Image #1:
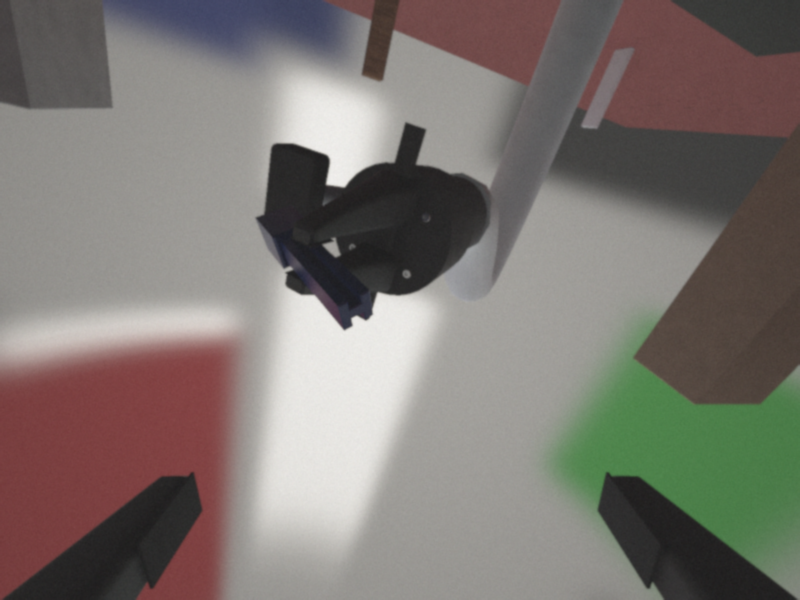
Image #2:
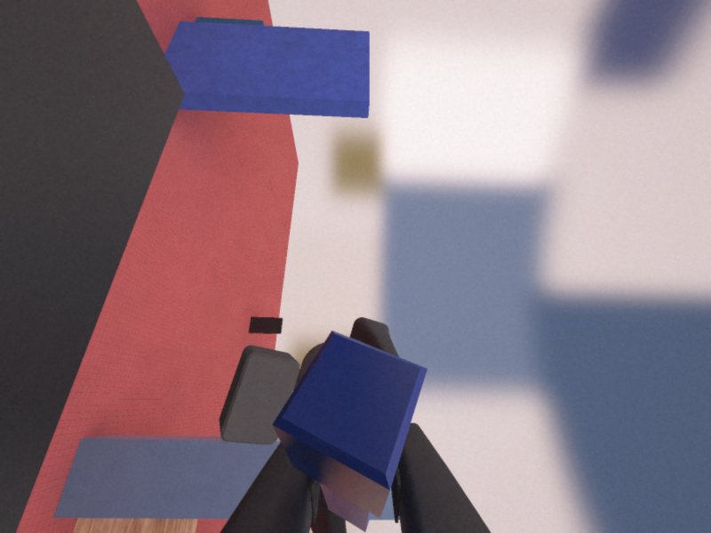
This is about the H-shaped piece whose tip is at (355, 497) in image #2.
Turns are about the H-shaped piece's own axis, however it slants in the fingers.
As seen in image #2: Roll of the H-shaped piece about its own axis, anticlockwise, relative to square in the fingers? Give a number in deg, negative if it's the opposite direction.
-25

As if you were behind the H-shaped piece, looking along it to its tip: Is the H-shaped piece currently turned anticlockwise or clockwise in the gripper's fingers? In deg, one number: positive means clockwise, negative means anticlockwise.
25

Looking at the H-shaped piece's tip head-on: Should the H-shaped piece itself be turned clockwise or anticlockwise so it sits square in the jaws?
clockwise

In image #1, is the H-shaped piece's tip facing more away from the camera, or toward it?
toward

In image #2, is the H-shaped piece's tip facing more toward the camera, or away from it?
away

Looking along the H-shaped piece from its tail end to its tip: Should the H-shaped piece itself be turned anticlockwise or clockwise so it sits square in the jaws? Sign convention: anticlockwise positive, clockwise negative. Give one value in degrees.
25
